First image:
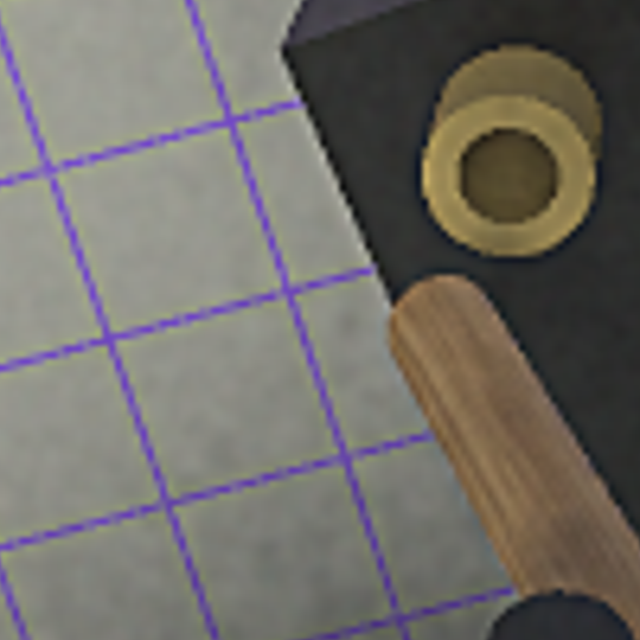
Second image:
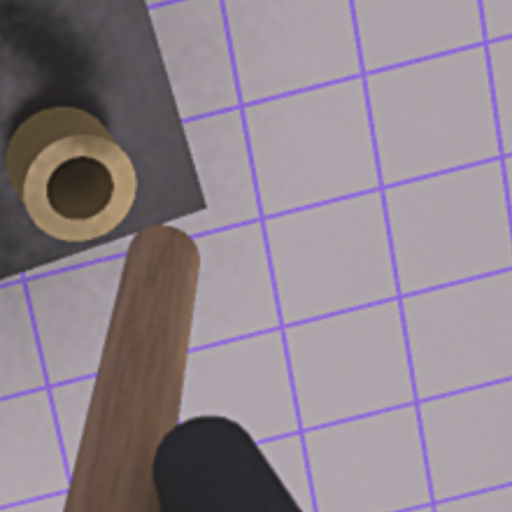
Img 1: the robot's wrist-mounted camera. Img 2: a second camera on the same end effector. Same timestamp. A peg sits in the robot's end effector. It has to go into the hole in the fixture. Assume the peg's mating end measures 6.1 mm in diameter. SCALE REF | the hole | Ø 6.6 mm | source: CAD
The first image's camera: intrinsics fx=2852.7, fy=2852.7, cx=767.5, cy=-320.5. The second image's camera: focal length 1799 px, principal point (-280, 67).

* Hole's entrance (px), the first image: (508, 176)
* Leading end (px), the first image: (439, 326)
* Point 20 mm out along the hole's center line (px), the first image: (481, 314)
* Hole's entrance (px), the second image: (80, 188)
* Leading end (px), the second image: (163, 258)
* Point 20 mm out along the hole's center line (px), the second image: (135, 269)
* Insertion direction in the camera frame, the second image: [-0.05, -0.28, 0.96]
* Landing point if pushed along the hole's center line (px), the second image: (105, 180)
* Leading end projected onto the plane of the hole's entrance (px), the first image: (470, 189)
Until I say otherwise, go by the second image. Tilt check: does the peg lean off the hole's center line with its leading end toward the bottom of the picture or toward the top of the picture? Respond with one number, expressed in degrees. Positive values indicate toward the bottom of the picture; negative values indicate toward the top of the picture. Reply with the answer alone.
1
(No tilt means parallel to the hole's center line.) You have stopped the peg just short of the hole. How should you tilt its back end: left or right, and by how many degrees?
Right, 20°
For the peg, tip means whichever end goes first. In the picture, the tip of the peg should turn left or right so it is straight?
left
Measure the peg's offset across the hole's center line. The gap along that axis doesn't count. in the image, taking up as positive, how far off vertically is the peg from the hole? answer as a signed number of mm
+0.8 mm
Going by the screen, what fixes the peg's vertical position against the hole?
Bring it lower
